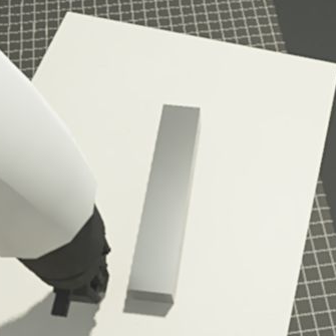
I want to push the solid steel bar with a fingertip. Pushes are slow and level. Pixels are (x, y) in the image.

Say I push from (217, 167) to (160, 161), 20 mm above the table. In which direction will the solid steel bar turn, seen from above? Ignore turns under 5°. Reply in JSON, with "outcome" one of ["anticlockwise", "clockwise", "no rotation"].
{"outcome": "anticlockwise"}
